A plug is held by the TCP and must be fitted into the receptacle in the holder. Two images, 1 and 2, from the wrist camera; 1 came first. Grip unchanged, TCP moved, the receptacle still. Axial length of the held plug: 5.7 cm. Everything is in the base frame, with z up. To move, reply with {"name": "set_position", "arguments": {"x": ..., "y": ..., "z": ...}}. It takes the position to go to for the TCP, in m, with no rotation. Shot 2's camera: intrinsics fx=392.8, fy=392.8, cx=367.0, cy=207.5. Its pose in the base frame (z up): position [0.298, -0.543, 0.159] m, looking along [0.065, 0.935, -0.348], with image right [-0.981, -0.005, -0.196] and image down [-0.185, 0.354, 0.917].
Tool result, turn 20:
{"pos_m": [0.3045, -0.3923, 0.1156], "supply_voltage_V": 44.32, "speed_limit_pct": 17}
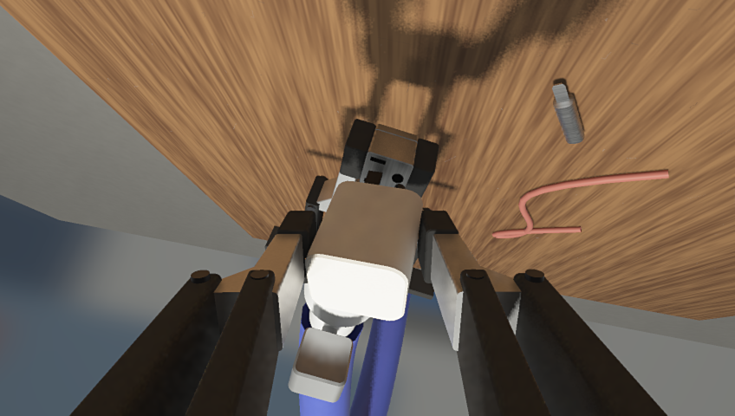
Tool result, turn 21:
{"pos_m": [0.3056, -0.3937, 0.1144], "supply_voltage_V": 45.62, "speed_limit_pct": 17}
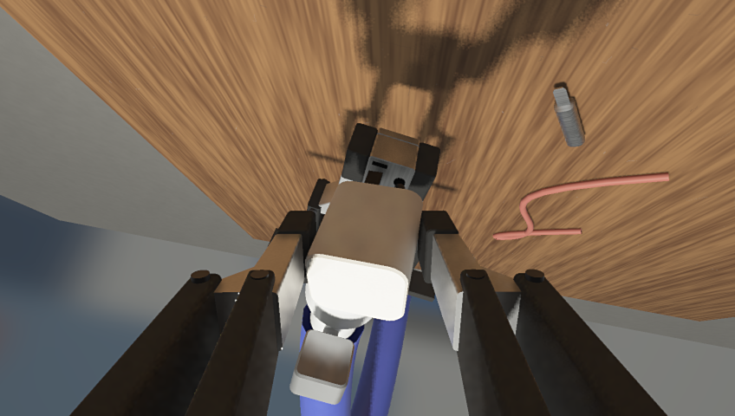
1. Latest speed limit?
17%
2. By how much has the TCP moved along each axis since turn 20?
[0.0011, -0.0014, -0.0012]
